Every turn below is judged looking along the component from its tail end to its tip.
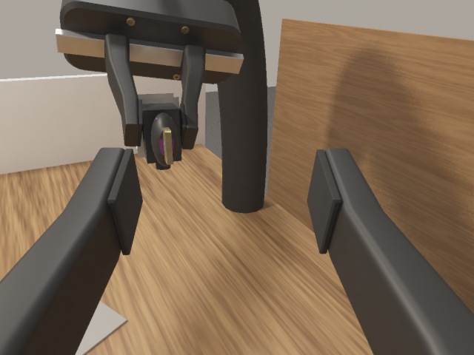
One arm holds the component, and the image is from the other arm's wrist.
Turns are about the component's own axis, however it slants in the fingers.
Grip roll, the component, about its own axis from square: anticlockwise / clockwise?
clockwise
